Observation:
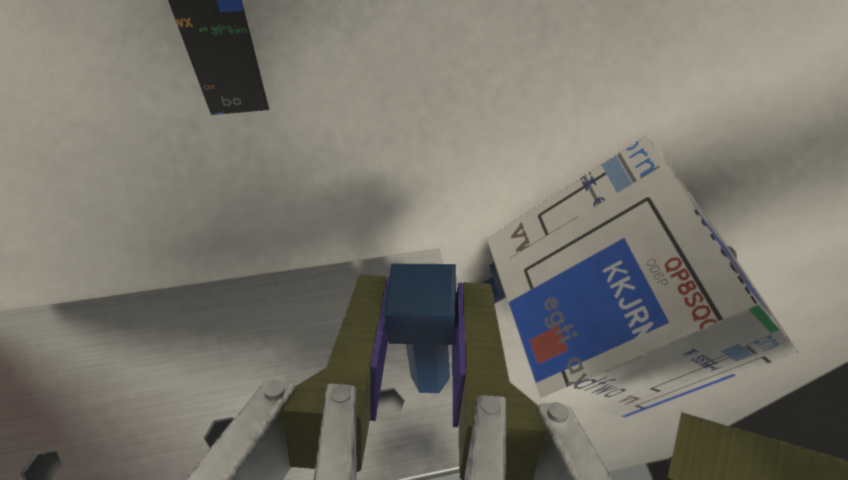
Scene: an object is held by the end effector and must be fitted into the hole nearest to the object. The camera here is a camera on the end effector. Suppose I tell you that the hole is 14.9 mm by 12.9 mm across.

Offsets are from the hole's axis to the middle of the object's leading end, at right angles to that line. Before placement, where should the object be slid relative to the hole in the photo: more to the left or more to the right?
It should be slid more to the left.

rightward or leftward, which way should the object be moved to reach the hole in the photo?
leftward

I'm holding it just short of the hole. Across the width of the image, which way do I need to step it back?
To the left.

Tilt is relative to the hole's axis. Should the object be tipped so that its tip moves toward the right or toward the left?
Its tip should move toward the left.

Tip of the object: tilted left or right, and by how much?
Right by 6°

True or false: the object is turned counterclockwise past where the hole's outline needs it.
False

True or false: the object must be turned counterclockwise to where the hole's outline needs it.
True

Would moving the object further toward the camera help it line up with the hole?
No

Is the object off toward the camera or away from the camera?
toward the camera

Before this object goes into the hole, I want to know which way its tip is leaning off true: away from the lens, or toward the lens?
Toward the lens

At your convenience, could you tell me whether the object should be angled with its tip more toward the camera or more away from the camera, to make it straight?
Away
